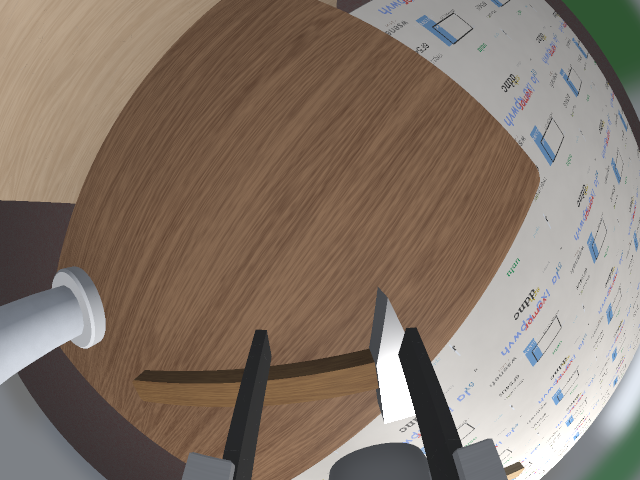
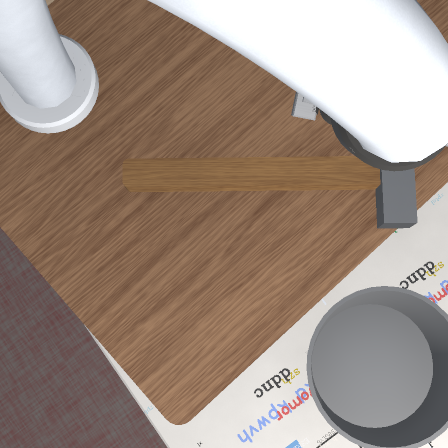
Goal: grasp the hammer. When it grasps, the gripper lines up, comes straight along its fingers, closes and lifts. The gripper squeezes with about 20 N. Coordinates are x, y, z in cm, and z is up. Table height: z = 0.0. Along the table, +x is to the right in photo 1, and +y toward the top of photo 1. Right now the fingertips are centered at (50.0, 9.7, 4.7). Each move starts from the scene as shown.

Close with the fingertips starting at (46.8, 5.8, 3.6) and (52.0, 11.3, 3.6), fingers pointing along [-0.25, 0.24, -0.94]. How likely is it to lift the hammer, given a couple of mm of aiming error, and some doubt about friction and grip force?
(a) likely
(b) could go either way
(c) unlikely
c

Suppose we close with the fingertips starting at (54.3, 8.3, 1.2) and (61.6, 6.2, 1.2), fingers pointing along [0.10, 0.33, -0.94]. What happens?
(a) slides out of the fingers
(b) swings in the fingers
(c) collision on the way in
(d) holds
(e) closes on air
c

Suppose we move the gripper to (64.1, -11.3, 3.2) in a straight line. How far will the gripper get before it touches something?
About 15.4 cm

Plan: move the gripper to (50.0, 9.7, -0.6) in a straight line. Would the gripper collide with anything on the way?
Yes.

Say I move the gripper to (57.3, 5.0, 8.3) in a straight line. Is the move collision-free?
Yes.
